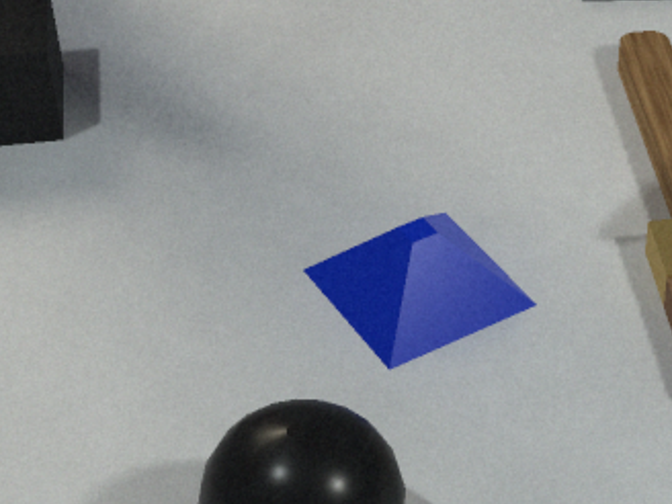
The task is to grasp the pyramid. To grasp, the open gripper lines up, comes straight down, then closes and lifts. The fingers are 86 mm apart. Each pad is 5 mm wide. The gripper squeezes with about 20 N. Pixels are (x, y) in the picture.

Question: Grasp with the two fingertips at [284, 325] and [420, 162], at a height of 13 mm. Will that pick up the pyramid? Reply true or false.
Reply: false
